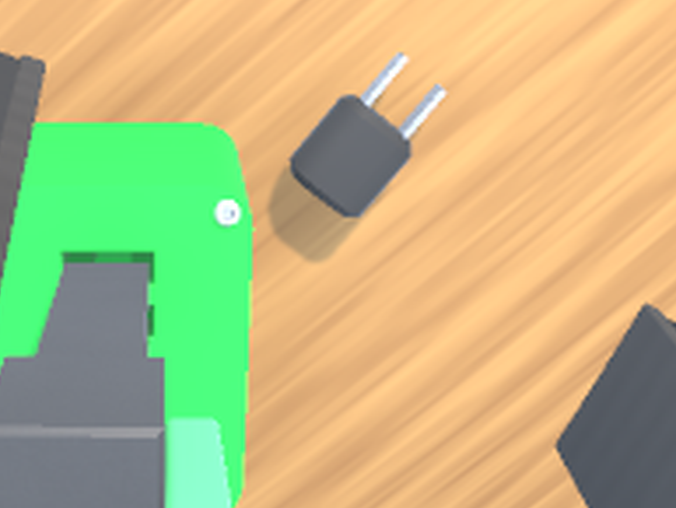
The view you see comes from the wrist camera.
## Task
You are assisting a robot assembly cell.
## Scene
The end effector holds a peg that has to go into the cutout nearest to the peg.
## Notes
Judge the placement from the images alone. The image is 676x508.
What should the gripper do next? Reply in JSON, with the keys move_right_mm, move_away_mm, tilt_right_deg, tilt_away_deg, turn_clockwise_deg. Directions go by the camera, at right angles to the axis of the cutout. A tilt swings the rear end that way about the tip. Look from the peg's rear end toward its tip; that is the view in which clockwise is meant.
{"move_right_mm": 0.1, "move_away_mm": 0.9, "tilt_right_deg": 1, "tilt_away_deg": 5, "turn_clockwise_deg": 0}
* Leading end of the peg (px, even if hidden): [107, 302]
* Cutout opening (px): [108, 295]
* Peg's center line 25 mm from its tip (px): [100, 343]
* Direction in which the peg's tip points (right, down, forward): [0.01, -0.32, 0.95]
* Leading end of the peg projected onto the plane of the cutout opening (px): [108, 291]
